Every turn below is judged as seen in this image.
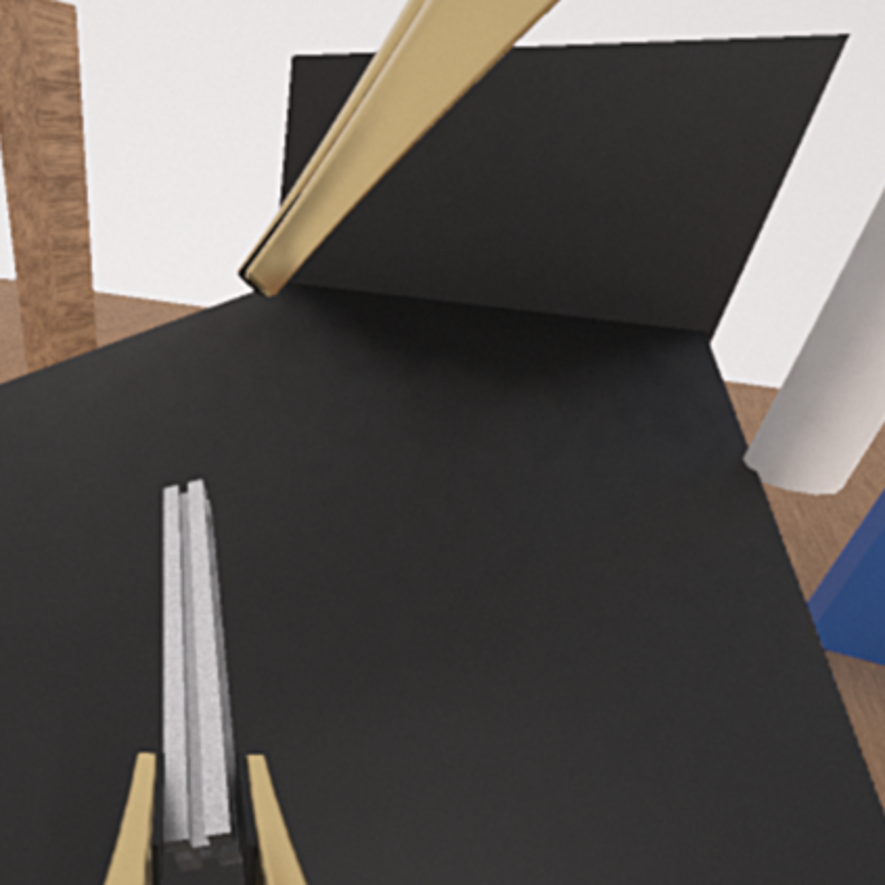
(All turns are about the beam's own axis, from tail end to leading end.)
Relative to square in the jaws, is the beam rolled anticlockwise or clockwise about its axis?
anticlockwise
